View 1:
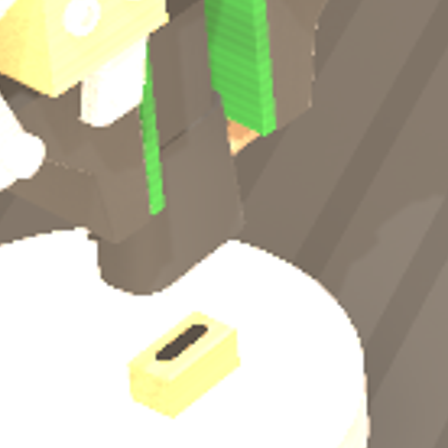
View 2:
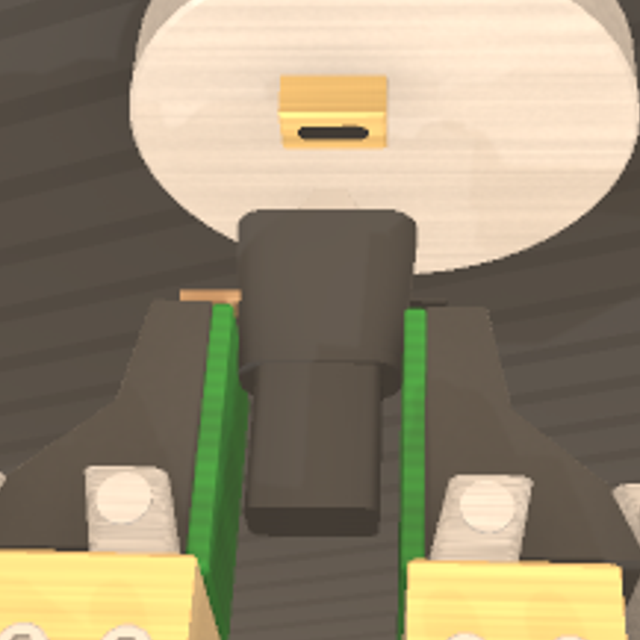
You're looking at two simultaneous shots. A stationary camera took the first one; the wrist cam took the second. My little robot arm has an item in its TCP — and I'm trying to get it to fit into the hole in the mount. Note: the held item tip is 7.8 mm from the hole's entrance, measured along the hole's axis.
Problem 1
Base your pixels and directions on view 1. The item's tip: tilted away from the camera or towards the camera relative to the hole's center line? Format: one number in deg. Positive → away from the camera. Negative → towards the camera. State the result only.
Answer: 0
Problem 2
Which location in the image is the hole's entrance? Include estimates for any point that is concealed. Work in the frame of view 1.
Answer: (181, 342)
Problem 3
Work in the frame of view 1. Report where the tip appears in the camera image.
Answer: (175, 287)
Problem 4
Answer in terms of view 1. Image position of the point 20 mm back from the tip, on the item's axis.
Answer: (161, 141)
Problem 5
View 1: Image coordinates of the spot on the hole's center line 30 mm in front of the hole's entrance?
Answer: (159, 125)
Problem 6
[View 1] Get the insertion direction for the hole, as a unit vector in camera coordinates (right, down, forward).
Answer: [0.01, 0.78, 0.62]
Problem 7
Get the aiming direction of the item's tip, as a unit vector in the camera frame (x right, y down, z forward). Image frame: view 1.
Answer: [0.01, 0.78, 0.62]
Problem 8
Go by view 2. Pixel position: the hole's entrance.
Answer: (333, 133)
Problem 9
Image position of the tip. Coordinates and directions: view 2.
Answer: (330, 190)
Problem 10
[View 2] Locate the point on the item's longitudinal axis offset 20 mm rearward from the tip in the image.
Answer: (321, 354)
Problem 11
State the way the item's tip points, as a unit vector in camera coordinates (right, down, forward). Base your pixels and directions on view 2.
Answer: [0.02, -0.83, 0.55]
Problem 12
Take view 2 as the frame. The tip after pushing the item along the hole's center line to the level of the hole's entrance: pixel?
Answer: (333, 133)
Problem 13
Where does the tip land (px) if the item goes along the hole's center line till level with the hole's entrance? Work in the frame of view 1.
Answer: (181, 342)
